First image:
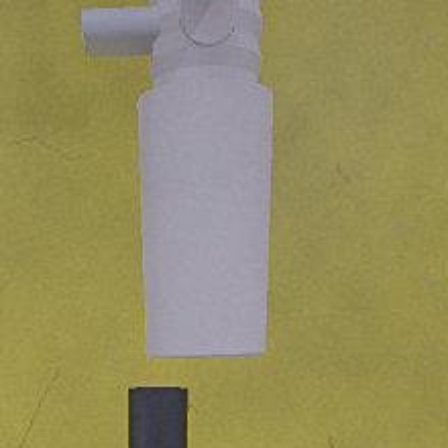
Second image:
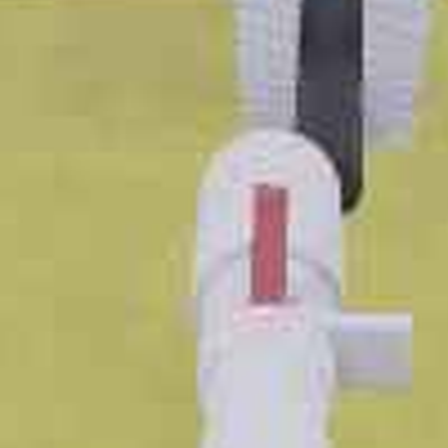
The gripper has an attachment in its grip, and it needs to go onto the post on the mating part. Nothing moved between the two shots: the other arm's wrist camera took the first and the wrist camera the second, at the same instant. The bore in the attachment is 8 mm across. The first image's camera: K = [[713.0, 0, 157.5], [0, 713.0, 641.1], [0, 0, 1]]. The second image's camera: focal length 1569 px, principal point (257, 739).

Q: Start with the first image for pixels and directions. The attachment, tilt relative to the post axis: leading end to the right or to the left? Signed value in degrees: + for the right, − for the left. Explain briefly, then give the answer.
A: Leading end at (205, 355)
30 mm back along its center line: (205, 40)
If it were straight, that would be at (211, 46)
The difference has a component of 7.5 px to the left
At about 9.68 px/mm, that's 7.5 / 9.68 = 0.8 mm
Its back end leans asin(0.8 / 30) = 2° that way, so its leading end points to the right
=> 2
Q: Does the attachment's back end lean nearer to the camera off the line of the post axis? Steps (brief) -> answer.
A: If it were straight, the attachment would be seen about 91° from end-on
It's seen about 88° from end-on
Its back end leans 91 - 88 = 3° nearer to the camera, so its leading end points further from the camera
=> Yes
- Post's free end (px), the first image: (157, 387)
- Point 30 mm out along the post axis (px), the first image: (157, 90)
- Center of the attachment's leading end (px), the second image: (270, 198)
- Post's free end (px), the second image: (326, 188)
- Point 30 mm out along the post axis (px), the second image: (322, 347)
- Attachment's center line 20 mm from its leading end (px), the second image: (268, 291)
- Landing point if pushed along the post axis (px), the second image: (271, 181)
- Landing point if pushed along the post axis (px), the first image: (204, 387)
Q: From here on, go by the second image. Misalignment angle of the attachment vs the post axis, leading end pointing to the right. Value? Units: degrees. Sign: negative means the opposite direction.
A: -2
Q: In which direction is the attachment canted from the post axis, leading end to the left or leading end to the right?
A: Left
